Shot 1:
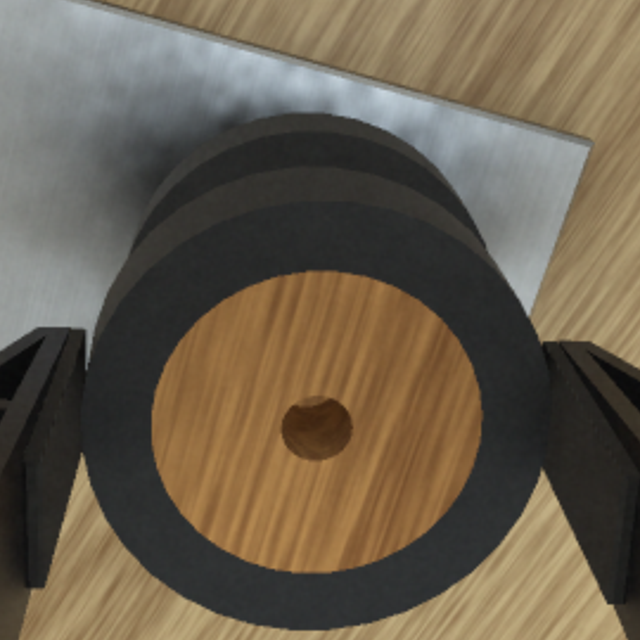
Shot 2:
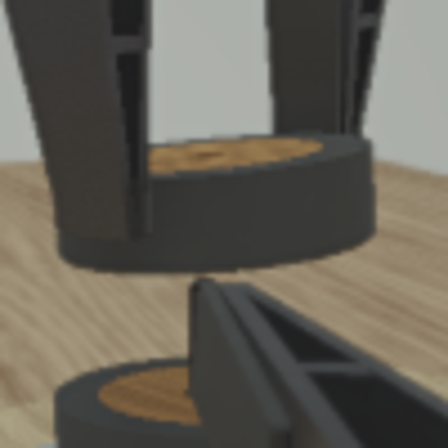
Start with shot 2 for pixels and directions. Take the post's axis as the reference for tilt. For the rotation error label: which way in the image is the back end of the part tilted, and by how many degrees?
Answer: Left, 3.1°
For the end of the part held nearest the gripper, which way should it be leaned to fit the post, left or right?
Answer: right
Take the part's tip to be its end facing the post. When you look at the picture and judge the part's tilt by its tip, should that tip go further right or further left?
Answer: The tip should go further left.
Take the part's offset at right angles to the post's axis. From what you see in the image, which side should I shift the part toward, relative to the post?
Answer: The left
